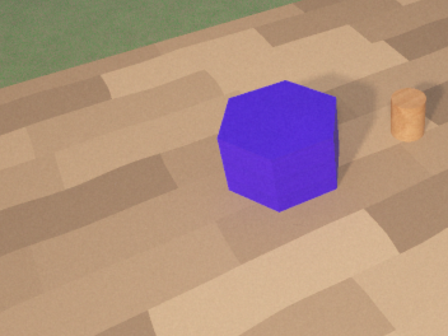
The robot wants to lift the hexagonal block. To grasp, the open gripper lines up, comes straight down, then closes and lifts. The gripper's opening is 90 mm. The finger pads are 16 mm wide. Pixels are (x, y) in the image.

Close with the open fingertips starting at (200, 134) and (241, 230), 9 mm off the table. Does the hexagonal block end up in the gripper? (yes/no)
no
